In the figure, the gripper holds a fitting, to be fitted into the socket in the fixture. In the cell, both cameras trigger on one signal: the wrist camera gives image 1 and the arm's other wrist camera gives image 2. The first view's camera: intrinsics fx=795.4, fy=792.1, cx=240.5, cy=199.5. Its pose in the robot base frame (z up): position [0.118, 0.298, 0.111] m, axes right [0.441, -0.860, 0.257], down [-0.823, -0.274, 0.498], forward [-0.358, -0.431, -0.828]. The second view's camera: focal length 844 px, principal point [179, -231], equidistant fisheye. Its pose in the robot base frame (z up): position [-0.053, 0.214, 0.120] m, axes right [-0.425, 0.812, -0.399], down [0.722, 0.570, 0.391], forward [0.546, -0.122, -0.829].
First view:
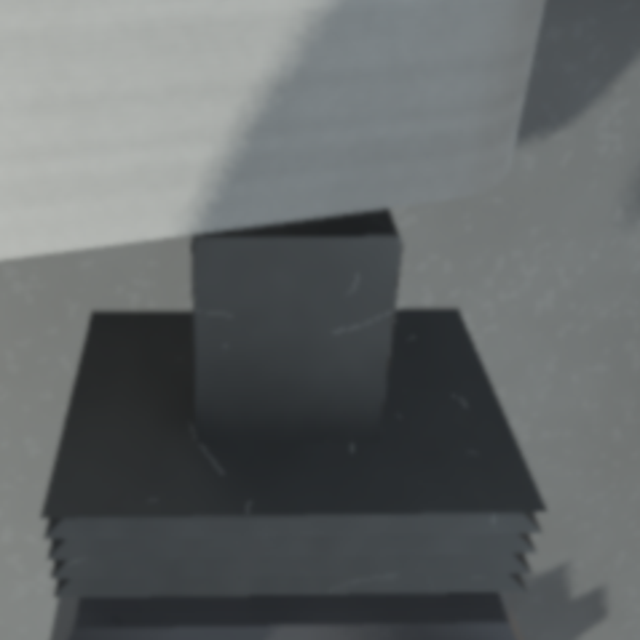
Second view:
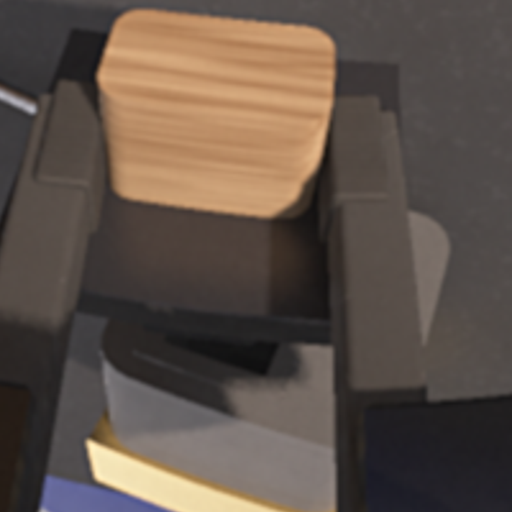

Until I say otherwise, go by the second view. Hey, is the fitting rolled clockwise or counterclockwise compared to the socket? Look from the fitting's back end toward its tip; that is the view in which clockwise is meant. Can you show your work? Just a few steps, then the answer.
Across its tip, its midline runs from [153, 298] to [255, 312]
Matched to the socket, that would run from [156, 289] to [252, 323]
So it's rolled about 14° counterclockwise
=> Counterclockwise
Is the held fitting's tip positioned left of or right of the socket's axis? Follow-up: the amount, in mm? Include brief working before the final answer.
Tip at [204, 306], socket at [228, 328]
Gap along the axis ≈ 7.1 mm
Pushed straight in, it lands at [202, 322]
Its miss has a component of 26.7 px left
Scale that way ≈ 5.19 px/mm
Offset = 26.7 / 5.19 = 5.1 mm
=> Left, 5.1 mm
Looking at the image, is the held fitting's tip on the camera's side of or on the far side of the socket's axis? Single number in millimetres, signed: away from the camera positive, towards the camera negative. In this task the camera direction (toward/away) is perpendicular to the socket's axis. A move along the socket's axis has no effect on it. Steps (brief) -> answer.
The second view: tip at [204, 306], socket at [228, 328]
The first view: tip at [292, 201], socket at [242, 142]
Let g be the gap along the axis, d the offset away from the second view's camera, and s the offset to the right in the second view
s ≈ -5.2 mm
In the second view it looks 3.8 mm out along the axis: 0.45 g + 0.89 d + 0.03 s = 3.8
In the first view it looks 6.0 mm out along the axis: 0.89 g - 0.45 d - 0.01 s = 6.0
Solving: g = 7.1 mm, d = 0.8 mm
=> 0.8
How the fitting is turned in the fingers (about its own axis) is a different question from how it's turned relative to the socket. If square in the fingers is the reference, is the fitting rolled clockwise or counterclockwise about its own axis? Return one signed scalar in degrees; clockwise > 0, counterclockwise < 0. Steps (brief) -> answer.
Across its tip, its midline runs from [153, 298] to [255, 312]
Square in the fingers, that would run from [152, 303] to [255, 308]
So it's rolled about 5° clockwise
=> 5
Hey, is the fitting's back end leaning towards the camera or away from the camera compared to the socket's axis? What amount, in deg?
Towards, 3 deg
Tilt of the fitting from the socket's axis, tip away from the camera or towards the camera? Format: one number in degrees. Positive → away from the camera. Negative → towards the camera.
3
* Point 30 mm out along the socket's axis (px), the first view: [239, 371]
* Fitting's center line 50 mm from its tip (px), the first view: [278, 532]
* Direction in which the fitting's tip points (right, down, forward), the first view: [0.01, -0.88, -0.47]
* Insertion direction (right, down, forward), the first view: [0.01, -0.86, -0.51]
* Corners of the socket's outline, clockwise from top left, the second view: [194, 281], [292, 314], [265, 377], [162, 341]
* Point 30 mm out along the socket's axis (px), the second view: [239, 252]
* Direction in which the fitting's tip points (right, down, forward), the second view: [-0.01, 0.88, 0.47]
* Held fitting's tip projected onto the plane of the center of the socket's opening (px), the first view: [295, 139]
